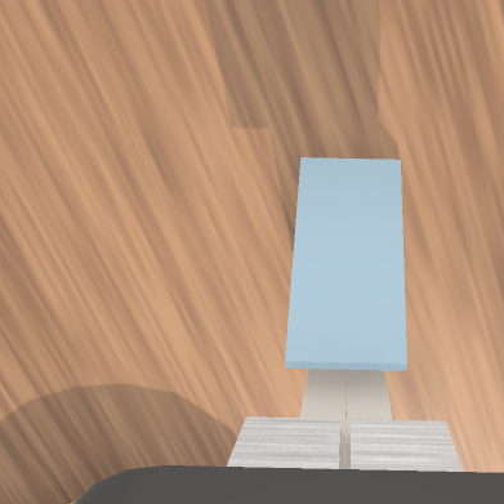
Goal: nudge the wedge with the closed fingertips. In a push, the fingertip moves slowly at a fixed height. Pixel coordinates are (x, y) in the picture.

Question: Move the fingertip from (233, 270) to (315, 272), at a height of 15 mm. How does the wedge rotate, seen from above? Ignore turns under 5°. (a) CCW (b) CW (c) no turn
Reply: c
